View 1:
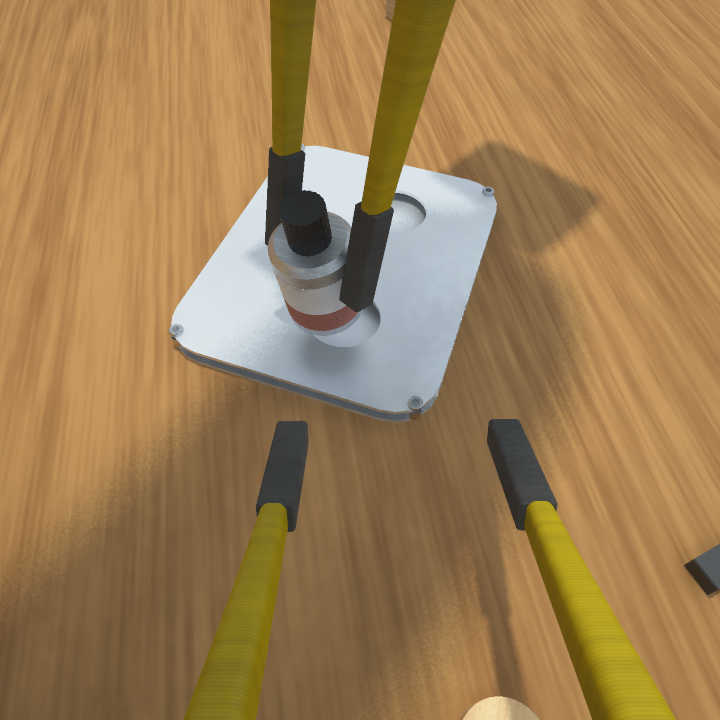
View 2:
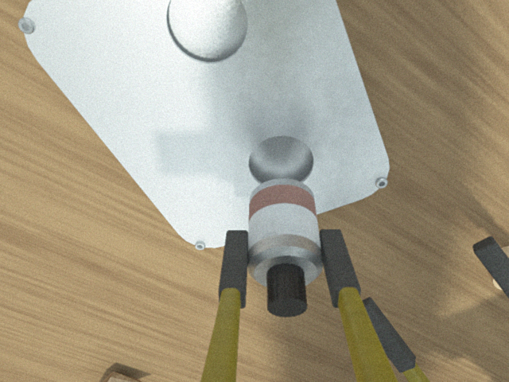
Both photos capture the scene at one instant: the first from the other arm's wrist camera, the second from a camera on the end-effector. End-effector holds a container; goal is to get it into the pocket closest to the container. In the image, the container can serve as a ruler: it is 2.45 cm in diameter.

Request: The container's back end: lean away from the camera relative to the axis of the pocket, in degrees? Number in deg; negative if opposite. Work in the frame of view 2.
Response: 8.5
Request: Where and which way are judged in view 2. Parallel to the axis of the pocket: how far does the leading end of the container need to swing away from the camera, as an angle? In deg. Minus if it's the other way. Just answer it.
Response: 8.5
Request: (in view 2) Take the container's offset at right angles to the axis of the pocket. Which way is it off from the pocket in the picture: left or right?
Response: Left
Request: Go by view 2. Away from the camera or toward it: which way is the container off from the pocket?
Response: away
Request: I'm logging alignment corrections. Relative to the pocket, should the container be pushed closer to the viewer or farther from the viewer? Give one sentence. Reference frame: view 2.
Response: It should be pushed closer to the viewer.
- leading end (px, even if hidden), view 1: (327, 306)
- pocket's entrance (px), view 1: (343, 317)
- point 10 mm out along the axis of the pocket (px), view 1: (343, 298)
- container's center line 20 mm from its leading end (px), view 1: (317, 268)
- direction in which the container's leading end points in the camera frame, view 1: [0.09, 0.48, 0.87]
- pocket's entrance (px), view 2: (281, 164)
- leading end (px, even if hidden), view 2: (281, 197)
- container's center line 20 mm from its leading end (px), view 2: (283, 240)
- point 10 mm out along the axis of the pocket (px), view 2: (282, 179)
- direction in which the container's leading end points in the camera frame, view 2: [0.00, -0.72, 0.69]
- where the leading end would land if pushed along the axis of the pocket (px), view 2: (280, 179)
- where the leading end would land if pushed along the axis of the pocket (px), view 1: (328, 328)
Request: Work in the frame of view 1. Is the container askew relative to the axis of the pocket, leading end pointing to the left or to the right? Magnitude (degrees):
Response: right, 6.3 deg
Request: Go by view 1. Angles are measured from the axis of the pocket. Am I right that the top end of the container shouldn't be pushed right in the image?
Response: No
